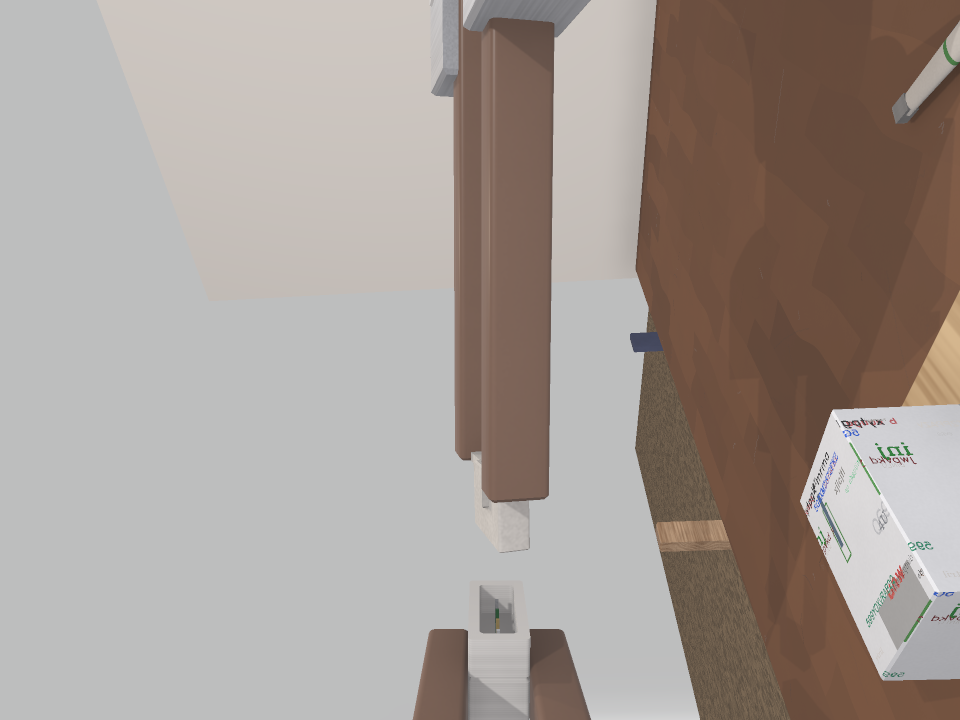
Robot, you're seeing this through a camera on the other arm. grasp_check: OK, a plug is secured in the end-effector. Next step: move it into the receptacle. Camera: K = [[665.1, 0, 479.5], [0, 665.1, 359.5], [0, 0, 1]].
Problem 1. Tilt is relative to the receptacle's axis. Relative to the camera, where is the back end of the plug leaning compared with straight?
Away from the camera

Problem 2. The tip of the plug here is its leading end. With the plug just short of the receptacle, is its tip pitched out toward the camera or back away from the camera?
Out toward the camera

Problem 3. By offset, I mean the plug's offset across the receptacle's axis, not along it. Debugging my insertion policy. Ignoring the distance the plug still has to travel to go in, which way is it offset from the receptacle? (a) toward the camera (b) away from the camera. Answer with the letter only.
b

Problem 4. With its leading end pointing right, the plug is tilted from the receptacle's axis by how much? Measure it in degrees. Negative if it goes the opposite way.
1

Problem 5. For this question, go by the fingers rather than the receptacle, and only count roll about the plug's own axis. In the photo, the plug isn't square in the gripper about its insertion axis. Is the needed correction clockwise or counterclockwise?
Clockwise

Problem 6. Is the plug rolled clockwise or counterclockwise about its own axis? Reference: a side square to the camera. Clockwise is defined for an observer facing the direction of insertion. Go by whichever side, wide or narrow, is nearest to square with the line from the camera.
counterclockwise

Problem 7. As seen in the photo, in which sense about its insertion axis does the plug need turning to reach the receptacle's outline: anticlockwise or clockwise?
clockwise

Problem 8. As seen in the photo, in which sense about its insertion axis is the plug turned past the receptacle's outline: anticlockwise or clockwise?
anticlockwise
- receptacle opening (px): [497, 607]
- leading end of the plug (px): [500, 535]
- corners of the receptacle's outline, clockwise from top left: [479, 584], [513, 584], [518, 633], [479, 633]
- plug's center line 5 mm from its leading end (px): [500, 513]
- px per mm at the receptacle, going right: 4.9
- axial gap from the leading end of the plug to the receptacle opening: 11.9 mm
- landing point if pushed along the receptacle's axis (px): [500, 588]
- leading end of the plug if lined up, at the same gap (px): [497, 551]
